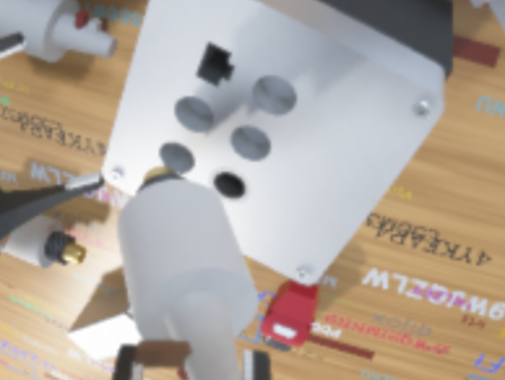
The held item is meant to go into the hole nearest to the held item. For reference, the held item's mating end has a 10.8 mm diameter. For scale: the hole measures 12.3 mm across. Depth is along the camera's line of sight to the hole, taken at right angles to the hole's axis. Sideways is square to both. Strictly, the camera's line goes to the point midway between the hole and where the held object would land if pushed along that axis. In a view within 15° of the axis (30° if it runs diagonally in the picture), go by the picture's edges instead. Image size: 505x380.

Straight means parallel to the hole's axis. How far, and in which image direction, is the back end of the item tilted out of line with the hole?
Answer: 27° to the right
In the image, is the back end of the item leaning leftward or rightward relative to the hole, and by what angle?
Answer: Rightward, 27°
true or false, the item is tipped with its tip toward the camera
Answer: false
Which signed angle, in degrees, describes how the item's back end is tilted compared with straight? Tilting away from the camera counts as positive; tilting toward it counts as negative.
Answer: -21°
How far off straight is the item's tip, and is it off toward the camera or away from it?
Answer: 21°, away from the camera
